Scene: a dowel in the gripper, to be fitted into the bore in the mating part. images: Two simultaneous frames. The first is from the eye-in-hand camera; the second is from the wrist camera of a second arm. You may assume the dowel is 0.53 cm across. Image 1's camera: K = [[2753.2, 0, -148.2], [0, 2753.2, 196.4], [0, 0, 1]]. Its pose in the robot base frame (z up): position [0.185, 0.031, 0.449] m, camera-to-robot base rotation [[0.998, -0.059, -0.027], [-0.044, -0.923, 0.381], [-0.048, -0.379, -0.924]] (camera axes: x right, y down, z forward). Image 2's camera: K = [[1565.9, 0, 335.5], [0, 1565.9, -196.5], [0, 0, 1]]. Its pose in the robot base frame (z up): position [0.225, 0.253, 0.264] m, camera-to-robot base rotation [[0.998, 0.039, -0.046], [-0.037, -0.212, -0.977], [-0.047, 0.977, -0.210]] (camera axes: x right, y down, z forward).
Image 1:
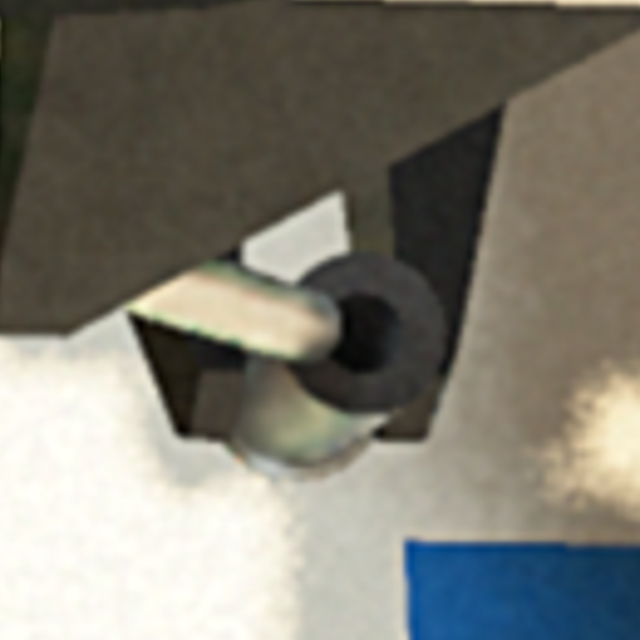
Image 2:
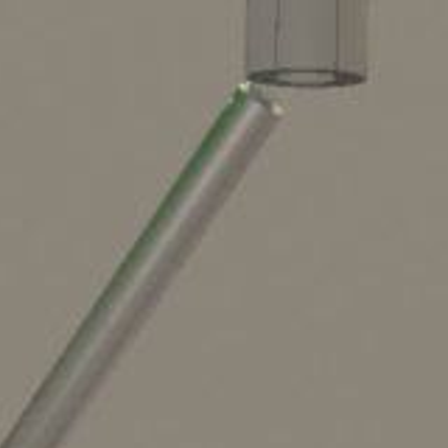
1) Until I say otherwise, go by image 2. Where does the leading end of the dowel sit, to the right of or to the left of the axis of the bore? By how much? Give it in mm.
left, 4.1 mm

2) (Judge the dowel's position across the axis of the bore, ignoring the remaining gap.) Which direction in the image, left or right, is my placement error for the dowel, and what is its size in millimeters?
Left, 4.1 mm

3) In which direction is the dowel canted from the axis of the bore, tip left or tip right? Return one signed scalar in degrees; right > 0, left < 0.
33

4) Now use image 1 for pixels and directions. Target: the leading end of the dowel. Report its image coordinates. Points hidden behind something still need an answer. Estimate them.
(310, 328)

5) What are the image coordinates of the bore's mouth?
(362, 333)

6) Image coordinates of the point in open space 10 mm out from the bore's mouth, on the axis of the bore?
(386, 312)

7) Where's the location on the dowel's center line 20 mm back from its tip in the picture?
(185, 286)

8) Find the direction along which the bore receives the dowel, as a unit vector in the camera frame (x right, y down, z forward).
[0.02, 0.20, 0.98]

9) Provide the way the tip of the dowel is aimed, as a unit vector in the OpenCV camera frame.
[0.55, 0.18, 0.81]

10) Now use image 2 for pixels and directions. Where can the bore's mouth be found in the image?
(306, 77)

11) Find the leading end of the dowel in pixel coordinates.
(264, 94)

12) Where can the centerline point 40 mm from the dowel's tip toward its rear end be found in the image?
(38, 437)

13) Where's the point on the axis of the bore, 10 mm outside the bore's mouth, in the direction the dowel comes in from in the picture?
(304, 179)

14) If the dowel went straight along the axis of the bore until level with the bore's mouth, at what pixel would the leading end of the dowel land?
(264, 77)

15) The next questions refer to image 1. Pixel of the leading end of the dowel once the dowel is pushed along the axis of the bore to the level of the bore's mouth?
(307, 331)

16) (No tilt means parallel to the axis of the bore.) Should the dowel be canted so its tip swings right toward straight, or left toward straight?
Left
